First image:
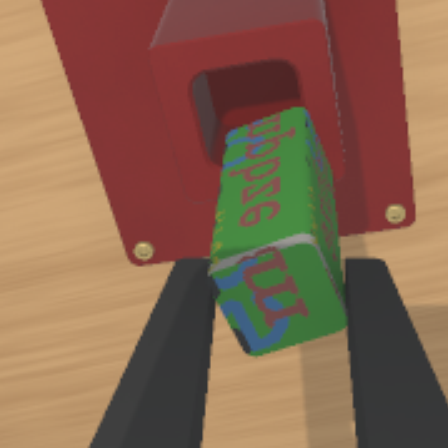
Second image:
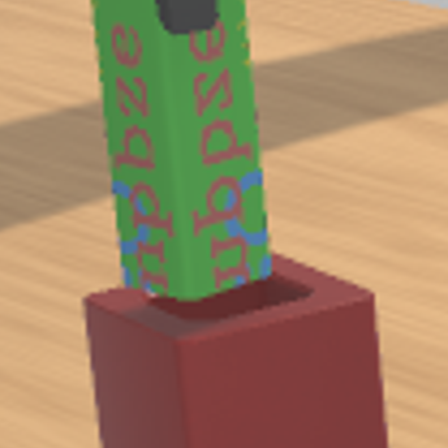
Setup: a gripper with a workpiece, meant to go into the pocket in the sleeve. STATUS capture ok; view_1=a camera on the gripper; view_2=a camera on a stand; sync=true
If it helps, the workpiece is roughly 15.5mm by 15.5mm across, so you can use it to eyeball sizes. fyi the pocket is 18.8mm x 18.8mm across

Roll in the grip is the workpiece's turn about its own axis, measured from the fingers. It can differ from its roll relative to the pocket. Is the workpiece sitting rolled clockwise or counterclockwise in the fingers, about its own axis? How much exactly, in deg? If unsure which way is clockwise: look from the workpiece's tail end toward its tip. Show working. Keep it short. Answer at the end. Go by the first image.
Across its tip, its midline runs from (239, 170) to (320, 141)
Square in the fingers, that would run from (236, 156) to (322, 156)
So it's rolled about 22° counterclockwise
So: Counterclockwise, 22 degrees
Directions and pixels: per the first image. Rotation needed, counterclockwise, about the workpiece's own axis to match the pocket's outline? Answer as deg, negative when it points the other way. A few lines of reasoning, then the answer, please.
Across its tip, its midline runs from (239, 170) to (320, 141)
Matched to the pocket, that would run from (237, 163) to (322, 149)
So it's rolled about 12° counterclockwise
So: -12
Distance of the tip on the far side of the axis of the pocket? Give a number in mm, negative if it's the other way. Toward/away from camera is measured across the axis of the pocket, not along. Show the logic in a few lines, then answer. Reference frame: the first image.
The first image: tip at (279, 156), pocket at (250, 118)
The second image: tip at (197, 278), pocket at (227, 294)
Let g be the gap along the axis, d the offset away from the first image's camera, and s the offset to the right in the first image
s ≈ 5.5 mm
In the first image it looks 6.3 mm out along the axis: 0.39 g + 0.92 d - 0.04 s = 6.3
In the second image it looks 2.6 mm out along the axis: 0.96 g - 0.06 d - 0.27 s = 2.6
Solving: g = 4.6 mm, d = 5.1 mm
So: 5.1
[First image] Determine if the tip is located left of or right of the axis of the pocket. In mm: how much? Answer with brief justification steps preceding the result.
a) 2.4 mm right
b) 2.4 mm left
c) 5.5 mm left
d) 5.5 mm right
Tip at (279, 156), pocket at (250, 118)
Gap along the axis ≈ 4.6 mm
Pushed straight in, it lands at (279, 145)
Its miss has a component of 30.2 px right
Scale that way ≈ 5.48 px/mm
Offset = 30.2 / 5.48 = 5.5 mm
So: d
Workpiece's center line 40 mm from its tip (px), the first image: (278, 279)
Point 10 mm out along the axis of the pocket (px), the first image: (248, 141)
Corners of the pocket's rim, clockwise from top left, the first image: (187, 76), (293, 59), (310, 156), (211, 172)
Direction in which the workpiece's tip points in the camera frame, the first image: [0.00, -0.59, 0.81]
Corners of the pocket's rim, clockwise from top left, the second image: (136, 295), (253, 267), (319, 293), (198, 323)
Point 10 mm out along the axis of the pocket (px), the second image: (219, 224)
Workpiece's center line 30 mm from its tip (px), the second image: (174, 62)
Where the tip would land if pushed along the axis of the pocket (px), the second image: (201, 310)
